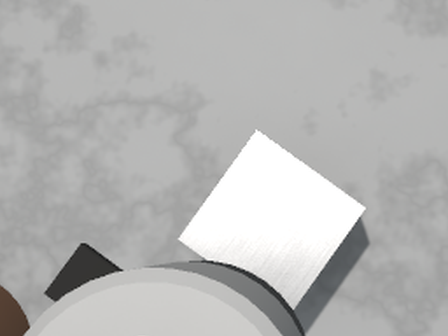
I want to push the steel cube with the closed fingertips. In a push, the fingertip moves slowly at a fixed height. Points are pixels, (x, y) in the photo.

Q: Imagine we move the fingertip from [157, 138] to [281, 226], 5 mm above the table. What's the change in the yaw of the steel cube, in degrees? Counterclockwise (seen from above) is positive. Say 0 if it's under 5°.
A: 0
